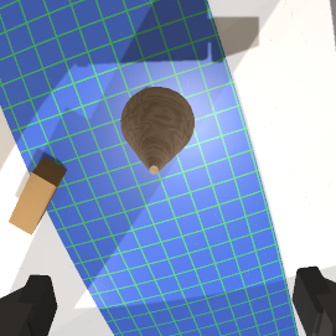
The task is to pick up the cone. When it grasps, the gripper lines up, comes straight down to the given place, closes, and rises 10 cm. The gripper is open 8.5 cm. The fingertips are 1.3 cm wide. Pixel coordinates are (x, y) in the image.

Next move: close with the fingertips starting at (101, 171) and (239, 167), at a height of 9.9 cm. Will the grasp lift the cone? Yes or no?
Yes
